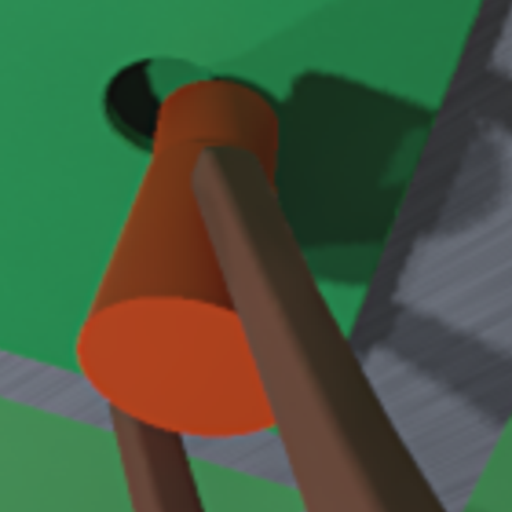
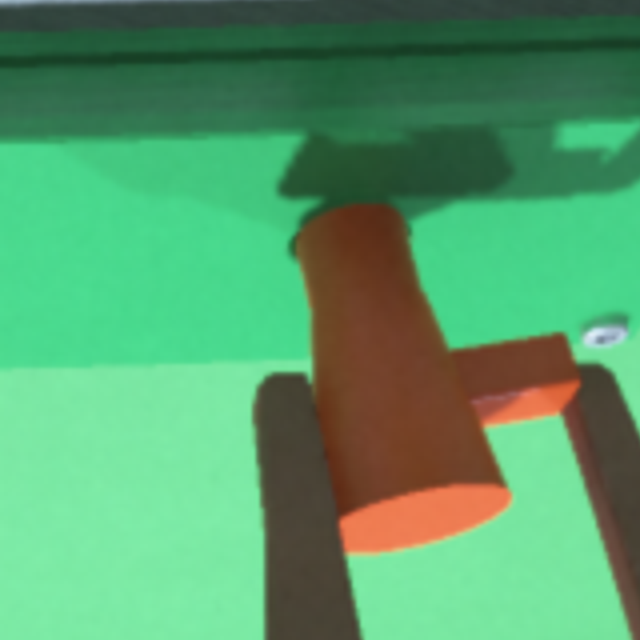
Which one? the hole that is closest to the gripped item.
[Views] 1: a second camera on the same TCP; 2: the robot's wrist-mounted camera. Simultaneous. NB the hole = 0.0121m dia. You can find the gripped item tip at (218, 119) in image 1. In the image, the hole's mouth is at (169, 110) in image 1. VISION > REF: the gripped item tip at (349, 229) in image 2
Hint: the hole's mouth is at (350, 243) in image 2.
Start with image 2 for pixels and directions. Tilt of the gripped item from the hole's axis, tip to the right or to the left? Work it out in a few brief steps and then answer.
Tip at (349, 229)
20 mm back along its center line: (394, 426)
If it were straight, that would be at (372, 430)
The difference has a component of 22.5 px to the right
At about 11.18 px/mm, that's 22.5 / 11.18 = 2.0 mm
Its back end leans asin(2.0 / 20) = 6° that way, so its tip points to the left
=> Left
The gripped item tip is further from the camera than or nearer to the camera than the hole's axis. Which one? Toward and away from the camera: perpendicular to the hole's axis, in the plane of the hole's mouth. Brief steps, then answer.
Image 2: tip at (349, 229), hole at (350, 243)
Image 1: tip at (218, 119), hole at (169, 110)
Let g be the gap along the axis, d the offset away from image 2's camera, and s the offset to the right in image 2
s ≈ 0.0 mm
In image 2 it looks -1.3 mm out along the axis: 0.91 g + 0.42 d = -1.3
In image 1 it looks 4.4 mm across the axis (right is positive): -0.99 d + 0.15 s = 4.4
Solving: g = 0.6 mm, d = -4.4 mm
=> Nearer
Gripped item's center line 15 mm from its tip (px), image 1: (203, 239)
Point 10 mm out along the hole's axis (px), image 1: (157, 179)
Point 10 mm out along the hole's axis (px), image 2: (362, 338)
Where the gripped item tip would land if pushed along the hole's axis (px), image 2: (348, 223)
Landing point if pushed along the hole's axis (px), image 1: (219, 115)
